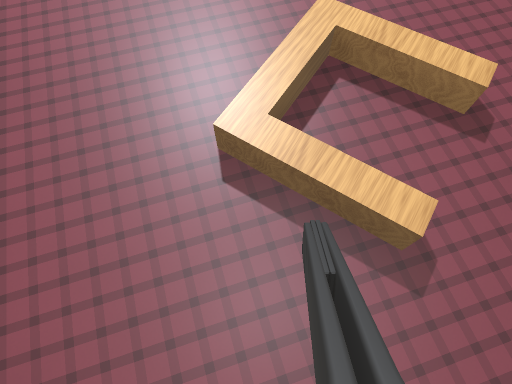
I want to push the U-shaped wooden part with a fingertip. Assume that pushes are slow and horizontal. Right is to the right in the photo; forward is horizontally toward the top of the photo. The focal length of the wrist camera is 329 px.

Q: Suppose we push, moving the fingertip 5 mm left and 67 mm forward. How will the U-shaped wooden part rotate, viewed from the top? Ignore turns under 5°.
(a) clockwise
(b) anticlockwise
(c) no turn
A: a

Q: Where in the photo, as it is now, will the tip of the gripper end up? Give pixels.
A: [293, 101]

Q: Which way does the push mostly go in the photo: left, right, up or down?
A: up

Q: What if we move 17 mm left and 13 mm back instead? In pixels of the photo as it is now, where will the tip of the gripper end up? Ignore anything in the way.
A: [270, 266]

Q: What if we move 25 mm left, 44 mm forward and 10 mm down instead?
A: [252, 151]
